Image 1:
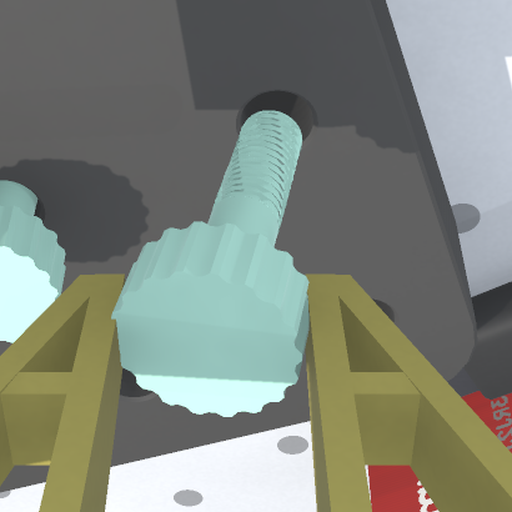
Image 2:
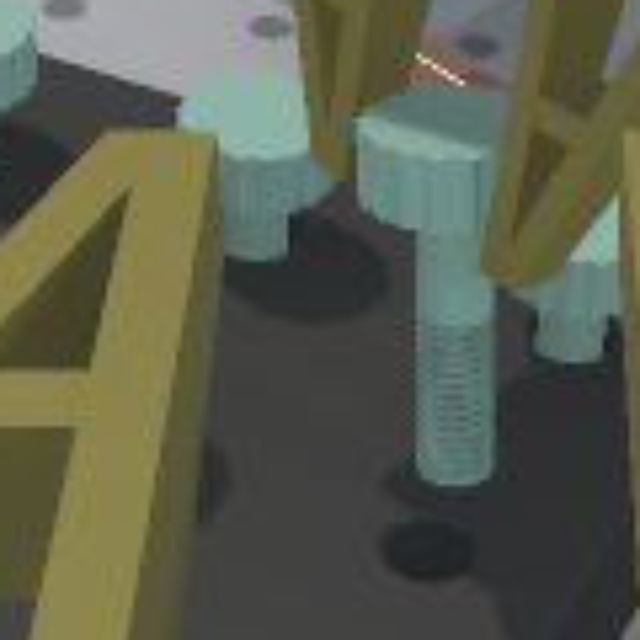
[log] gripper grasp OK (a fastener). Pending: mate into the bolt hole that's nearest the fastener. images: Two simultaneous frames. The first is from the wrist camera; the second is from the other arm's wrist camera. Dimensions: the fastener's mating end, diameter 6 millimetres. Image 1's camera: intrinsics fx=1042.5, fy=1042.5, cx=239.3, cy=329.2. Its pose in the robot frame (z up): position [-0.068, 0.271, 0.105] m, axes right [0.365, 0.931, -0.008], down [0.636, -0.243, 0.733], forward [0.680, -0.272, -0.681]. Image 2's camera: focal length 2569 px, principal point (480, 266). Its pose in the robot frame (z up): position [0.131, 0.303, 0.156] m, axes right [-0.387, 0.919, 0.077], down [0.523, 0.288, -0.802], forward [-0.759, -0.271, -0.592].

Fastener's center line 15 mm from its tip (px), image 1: (241, 231)
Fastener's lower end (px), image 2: (455, 469)
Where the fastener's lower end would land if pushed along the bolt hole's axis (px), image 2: (450, 526)
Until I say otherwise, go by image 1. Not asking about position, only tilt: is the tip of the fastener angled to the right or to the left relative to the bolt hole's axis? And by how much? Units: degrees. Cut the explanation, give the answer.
Right, 10 deg
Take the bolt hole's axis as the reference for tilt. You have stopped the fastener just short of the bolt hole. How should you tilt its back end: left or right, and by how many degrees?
Right, 10°
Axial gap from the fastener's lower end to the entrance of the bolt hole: 6.0 mm
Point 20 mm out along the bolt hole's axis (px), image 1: (280, 262)
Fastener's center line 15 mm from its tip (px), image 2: (454, 296)
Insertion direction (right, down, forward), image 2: [-0.08, 0.80, 0.59]
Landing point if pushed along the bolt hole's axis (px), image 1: (271, 99)
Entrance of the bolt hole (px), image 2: (429, 546)
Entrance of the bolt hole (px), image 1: (276, 124)
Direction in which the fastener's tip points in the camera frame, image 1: [0.19, -0.66, 0.72]
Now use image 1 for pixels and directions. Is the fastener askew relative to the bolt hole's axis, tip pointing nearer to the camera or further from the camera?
Further
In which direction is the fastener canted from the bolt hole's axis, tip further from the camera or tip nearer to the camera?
Further
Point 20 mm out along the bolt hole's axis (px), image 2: (446, 347)
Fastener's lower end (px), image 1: (272, 136)
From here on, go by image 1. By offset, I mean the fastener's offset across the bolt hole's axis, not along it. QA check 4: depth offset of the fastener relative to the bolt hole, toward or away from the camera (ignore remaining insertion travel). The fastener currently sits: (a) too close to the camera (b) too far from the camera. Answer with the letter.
a
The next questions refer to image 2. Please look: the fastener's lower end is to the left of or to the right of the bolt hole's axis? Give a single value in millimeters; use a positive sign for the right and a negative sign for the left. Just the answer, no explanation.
1.5
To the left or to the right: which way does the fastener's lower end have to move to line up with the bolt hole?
Left
